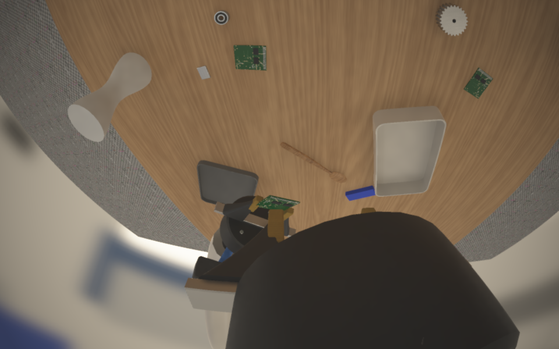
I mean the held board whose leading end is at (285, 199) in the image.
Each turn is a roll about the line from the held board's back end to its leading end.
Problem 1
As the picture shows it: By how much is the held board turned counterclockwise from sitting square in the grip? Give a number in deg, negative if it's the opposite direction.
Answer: 10

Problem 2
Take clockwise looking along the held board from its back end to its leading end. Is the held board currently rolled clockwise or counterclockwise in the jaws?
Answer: Clockwise

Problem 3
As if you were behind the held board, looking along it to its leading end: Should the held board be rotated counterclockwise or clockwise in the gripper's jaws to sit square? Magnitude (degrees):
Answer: 10° counterclockwise
